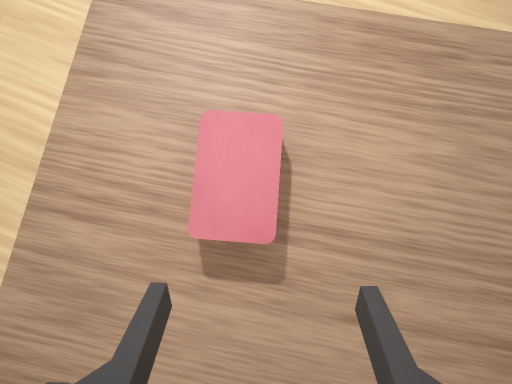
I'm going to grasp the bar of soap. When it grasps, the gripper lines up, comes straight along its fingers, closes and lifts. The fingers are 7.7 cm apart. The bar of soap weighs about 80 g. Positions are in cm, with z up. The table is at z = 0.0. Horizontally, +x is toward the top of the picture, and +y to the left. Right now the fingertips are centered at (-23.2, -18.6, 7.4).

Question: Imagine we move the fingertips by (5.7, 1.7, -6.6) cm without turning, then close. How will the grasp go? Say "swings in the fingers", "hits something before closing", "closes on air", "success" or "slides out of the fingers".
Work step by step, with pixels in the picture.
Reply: Open fingertips: (179, 187) and (295, 188)
Their height above the table: 0.8 cm
Way in: clear.
The fingers overlap it by 2.7 cm from their tips.
Width at the pads: 5.3 cm
Once gripped, the pads press on it about 5° from head-on.
Weight: about 80 g
Center of mass: (238, 178)
The pads can hold that.
Answer: success
